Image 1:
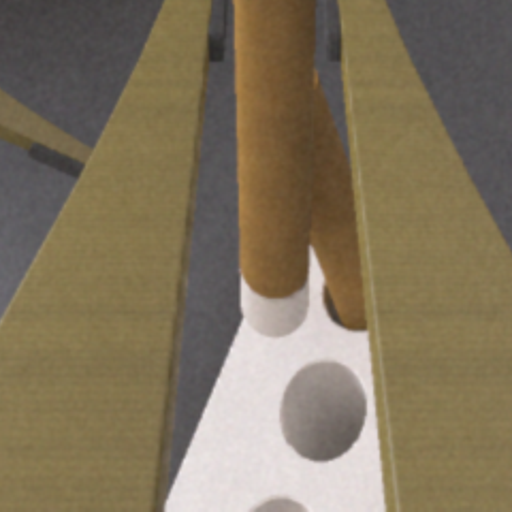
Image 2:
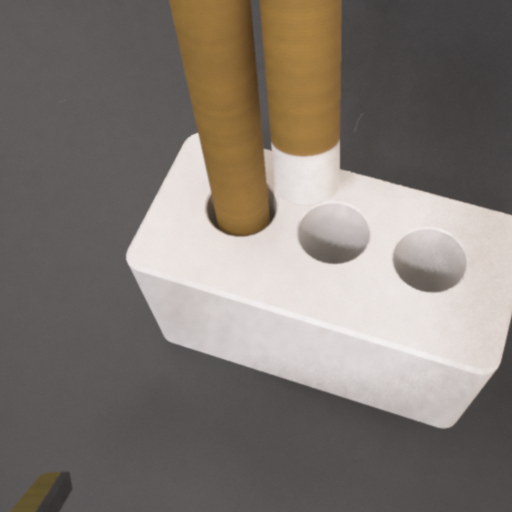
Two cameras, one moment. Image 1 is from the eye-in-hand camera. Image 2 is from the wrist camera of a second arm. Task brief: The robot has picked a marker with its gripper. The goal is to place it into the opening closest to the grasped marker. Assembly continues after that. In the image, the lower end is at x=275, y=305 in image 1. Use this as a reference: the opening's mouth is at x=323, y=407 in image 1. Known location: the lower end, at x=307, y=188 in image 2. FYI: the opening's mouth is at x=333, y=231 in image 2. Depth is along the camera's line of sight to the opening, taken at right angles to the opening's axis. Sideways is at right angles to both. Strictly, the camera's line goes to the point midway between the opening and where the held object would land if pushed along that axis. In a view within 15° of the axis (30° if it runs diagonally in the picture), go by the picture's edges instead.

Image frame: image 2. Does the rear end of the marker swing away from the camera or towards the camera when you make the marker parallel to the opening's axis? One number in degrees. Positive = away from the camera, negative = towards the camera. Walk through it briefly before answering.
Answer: Lower end at x=307, y=188
30 mm back along its center line: x=301, y=38
If it were straight, that would be at x=307, y=69
The difference has a component of 37.0 px away from the camera
At about 4.48 px/mm, that's 37.0 / 4.48 = 8.3 mm
Its rear end leans asin(8.3 / 30) = 16° that way, so its lower end points towards the camera
So: -16
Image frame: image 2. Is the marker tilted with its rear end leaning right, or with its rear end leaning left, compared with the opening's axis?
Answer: Left
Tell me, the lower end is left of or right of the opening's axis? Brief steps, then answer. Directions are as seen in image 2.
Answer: Lower end at x=307, y=188, opening at x=333, y=231
Gap along the axis ≈ 21.7 mm
Pushed straight in, it lands at x=306, y=247
Its miss has a component of 26.4 px left
Scale that way ≈ 4.22 px/mm
Offset = 26.4 / 4.22 = 6.3 mm
So: Left
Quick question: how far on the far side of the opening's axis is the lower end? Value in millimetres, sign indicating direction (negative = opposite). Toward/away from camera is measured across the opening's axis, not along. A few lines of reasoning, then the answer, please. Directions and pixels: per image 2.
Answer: Image 2: lower end at x=307, y=188, opening at x=333, y=231
Image 1: lower end at x=275, y=305, opening at x=323, y=407
Let g be the gap along the axis, d the offset away from image 2's camera, and s the offset to the right in image 2
s ≈ -6.2 mm
In image 2 it looks 8.3 mm out along the axis: 0.56 g + 0.83 d + 0.03 s = 8.3
In image 1 it looks 17.7 mm out along the axis: 0.51 g - 0.45 d - 0.73 s = 17.7
Solving: g = 21.8 mm, d = -4.5 mm
So: -4.5
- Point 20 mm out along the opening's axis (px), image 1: x=296, y=345
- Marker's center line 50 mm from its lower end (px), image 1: x=275, y=111
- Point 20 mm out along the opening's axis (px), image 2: x=337, y=177
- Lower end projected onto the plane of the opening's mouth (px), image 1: x=304, y=372
